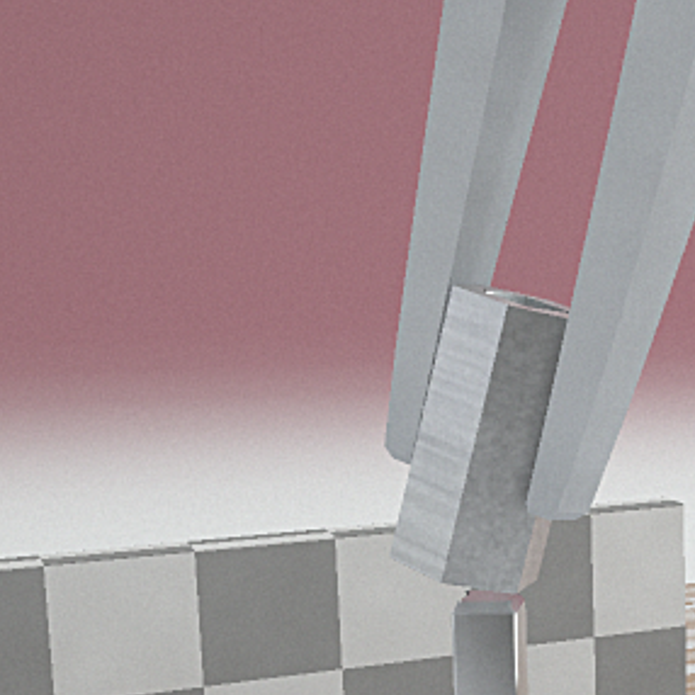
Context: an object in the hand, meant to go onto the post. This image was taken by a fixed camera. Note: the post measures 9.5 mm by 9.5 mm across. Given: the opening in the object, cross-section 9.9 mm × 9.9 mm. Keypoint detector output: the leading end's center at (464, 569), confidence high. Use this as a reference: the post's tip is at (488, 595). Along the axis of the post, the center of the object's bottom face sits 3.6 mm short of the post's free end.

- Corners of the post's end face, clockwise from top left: (466, 589), (519, 589), (510, 602), (456, 602)
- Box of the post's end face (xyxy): [456, 589, 519, 602]
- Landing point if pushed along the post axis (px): (465, 593)
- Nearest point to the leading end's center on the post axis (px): (487, 571)
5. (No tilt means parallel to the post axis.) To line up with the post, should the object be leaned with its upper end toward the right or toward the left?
Its upper end should be leaned toward the left.
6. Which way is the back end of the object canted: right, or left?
It's canted right.
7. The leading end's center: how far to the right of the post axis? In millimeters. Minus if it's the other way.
-3.3
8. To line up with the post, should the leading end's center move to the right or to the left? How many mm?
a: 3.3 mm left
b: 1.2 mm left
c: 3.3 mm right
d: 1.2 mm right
c
